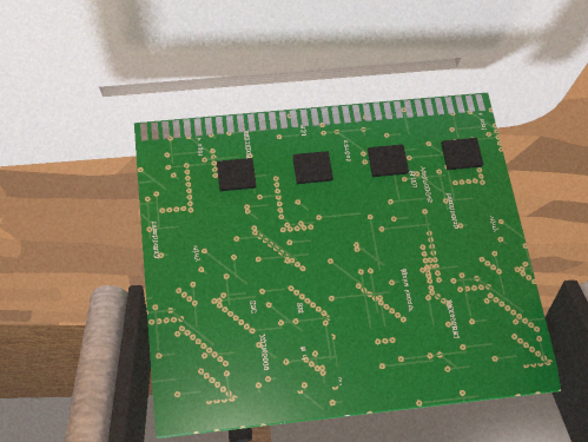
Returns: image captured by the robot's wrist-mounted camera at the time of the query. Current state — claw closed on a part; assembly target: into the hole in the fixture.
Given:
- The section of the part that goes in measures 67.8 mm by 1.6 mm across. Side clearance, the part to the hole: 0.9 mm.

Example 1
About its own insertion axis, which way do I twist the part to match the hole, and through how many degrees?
Counterclockwise, through 4 degrees.
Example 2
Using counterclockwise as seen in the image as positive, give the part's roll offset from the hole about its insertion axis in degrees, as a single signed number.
-4
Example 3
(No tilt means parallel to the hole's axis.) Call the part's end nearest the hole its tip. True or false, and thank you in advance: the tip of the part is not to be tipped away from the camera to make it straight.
False
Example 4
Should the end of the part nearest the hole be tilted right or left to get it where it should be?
right
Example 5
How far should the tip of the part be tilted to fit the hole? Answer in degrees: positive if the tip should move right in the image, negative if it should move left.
+3°
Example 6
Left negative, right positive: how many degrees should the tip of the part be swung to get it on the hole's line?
3°
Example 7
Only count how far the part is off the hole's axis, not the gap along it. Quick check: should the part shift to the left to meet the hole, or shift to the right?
It should shift to the left.
